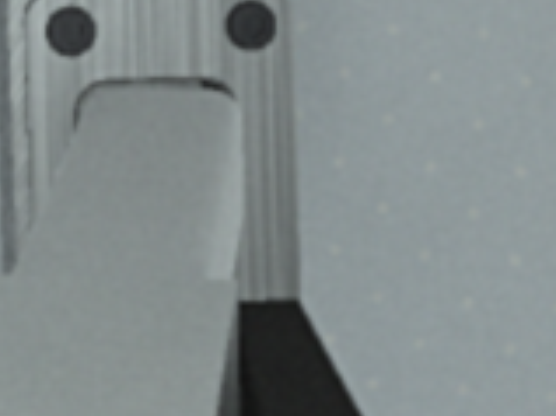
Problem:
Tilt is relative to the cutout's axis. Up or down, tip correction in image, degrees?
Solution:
Down 16°
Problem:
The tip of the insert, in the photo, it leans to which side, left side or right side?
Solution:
right
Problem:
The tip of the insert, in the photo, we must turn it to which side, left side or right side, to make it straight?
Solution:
left
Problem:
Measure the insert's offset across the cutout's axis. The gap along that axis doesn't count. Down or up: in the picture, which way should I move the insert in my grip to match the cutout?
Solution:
down
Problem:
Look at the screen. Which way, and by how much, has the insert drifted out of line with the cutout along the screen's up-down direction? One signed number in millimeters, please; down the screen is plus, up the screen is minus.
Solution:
-1.2 mm
